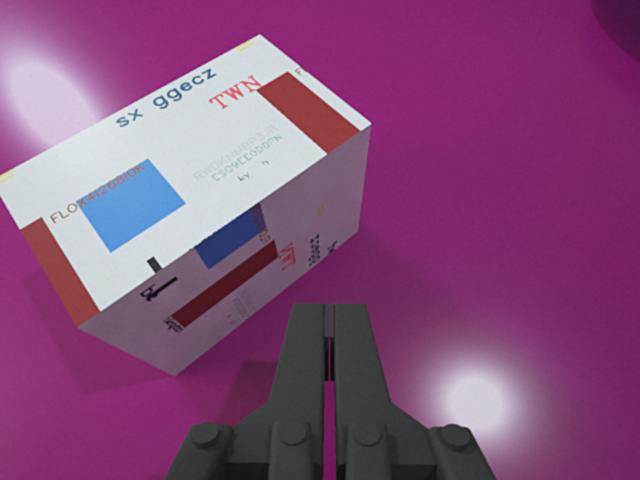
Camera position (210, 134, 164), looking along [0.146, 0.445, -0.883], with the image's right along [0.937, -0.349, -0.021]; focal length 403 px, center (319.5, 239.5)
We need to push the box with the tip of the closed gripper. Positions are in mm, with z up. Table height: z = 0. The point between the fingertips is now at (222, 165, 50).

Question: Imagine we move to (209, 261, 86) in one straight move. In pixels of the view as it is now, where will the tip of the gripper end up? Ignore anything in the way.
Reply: (180, 23)

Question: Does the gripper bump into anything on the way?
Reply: Yes.

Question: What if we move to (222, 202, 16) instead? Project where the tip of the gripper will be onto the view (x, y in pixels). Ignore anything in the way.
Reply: (296, 263)

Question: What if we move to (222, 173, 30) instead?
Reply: (320, 319)

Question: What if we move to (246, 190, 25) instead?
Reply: (365, 260)

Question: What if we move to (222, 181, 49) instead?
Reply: (310, 276)
